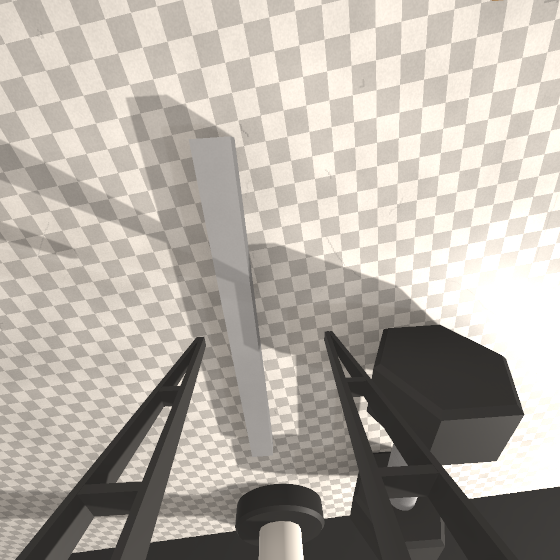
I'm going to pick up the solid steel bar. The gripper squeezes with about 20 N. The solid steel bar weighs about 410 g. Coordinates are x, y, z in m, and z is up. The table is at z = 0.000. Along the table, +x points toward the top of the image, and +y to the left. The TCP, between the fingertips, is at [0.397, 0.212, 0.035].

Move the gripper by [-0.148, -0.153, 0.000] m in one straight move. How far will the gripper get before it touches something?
About 0.040 m

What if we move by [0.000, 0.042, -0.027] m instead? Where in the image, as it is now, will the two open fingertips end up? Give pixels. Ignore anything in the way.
[139, 310] and [241, 306]

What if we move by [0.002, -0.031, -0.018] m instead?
[269, 313] and [374, 309]

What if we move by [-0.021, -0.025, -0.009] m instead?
[259, 357] and [362, 352]

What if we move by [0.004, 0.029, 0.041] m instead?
[86, 419] and [263, 410]

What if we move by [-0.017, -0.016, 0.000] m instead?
[241, 366] and [352, 361]

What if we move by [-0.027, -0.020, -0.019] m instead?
[252, 353] and [347, 349]

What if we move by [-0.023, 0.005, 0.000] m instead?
[201, 375] and [311, 370]
